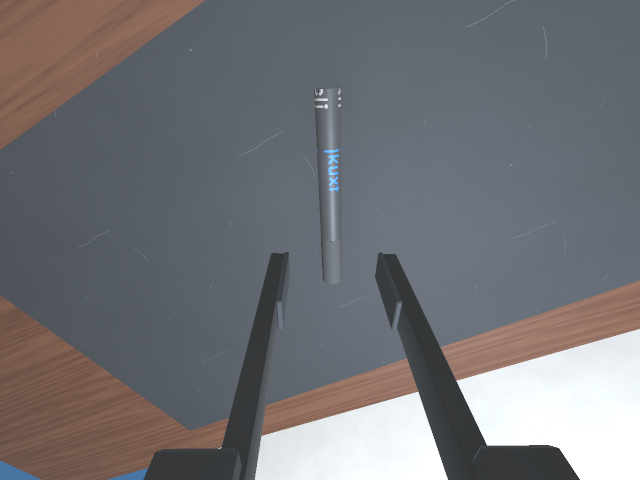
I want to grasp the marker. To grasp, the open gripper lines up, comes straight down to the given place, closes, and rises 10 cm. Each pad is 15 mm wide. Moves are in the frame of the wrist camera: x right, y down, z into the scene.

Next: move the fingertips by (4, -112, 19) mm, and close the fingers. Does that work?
No.

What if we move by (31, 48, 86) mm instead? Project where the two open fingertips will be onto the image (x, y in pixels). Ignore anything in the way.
(339, 315) and (392, 315)

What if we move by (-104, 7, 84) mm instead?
(169, 264) and (224, 264)

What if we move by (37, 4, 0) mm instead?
(365, 273) and (451, 273)
